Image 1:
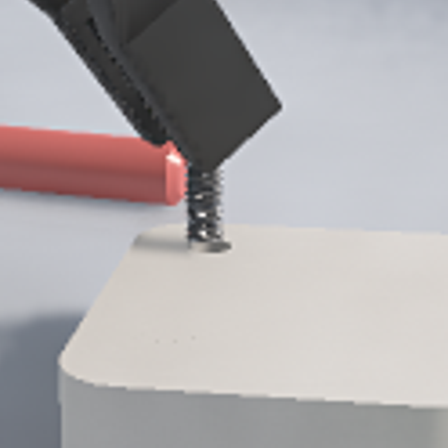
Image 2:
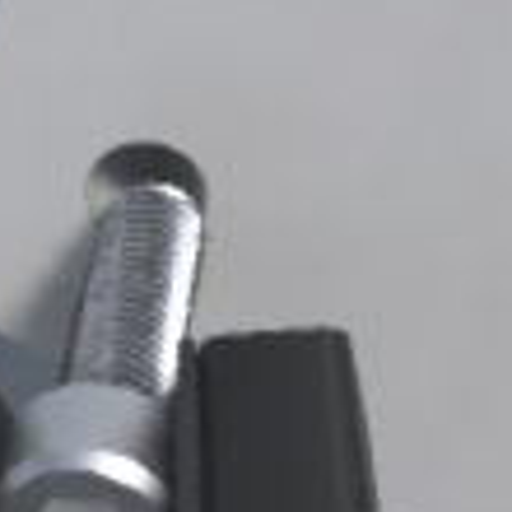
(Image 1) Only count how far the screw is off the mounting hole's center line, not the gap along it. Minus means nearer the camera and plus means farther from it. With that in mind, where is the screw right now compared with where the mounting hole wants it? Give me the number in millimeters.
-1 mm

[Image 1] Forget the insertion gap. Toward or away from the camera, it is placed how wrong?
Too much toward the camera

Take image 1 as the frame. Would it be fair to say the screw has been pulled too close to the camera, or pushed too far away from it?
pulled

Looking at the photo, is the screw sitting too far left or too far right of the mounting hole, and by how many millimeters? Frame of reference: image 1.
Too far left, 1 mm
